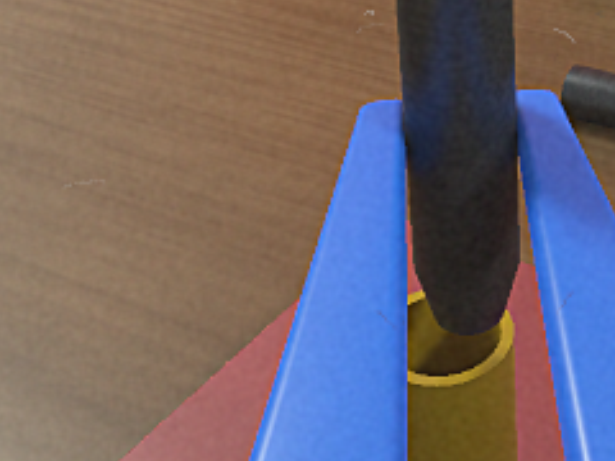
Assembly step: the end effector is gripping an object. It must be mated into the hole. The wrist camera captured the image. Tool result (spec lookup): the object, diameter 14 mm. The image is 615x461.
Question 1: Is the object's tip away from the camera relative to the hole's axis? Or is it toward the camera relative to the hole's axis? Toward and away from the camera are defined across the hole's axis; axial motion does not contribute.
Toward

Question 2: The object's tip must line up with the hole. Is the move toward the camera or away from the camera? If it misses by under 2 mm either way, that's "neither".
Away

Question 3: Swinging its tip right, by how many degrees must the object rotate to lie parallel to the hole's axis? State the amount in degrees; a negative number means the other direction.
0

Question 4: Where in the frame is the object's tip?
[469, 310]

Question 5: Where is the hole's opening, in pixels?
[443, 333]

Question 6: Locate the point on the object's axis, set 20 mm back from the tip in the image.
[463, 184]

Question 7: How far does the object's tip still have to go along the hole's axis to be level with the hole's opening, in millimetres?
7 mm

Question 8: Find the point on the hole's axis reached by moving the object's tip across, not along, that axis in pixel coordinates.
[441, 291]

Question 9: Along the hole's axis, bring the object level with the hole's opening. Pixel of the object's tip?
[471, 352]

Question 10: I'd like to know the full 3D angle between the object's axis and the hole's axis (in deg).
0

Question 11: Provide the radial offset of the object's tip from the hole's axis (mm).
6
